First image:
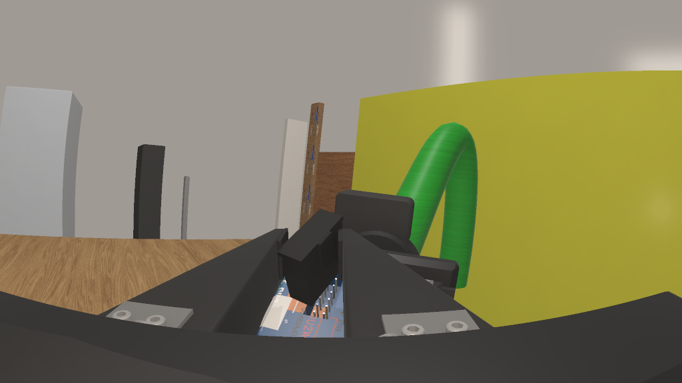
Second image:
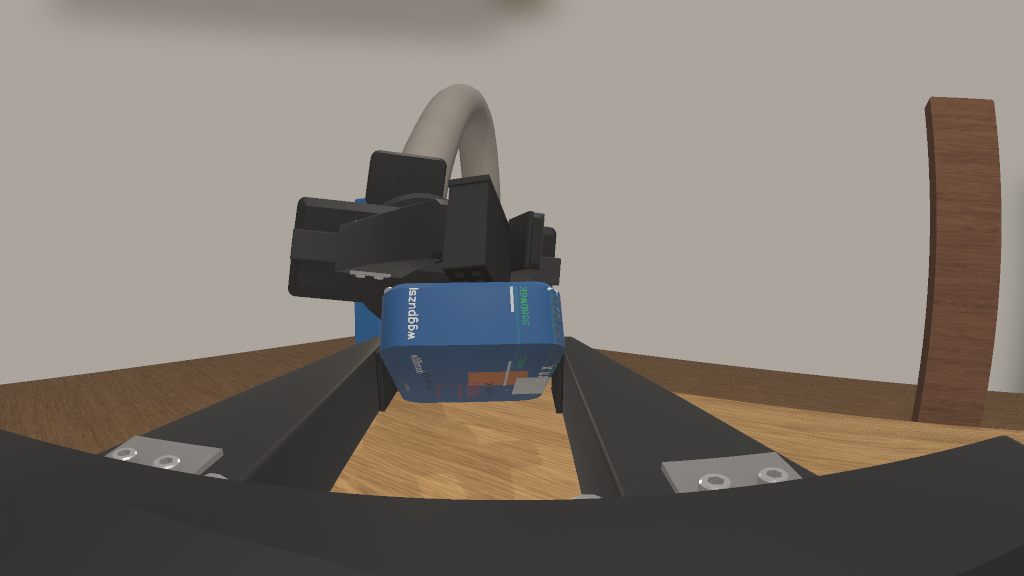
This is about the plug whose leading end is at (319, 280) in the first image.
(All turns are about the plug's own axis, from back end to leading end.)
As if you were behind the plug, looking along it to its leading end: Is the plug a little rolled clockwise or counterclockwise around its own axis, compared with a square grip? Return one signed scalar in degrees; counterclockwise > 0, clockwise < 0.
-31
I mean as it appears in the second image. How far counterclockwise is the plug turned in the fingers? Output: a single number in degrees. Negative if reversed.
31
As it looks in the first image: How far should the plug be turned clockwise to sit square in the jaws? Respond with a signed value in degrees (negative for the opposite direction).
-31
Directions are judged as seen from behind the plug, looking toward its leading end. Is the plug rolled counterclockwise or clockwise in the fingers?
clockwise
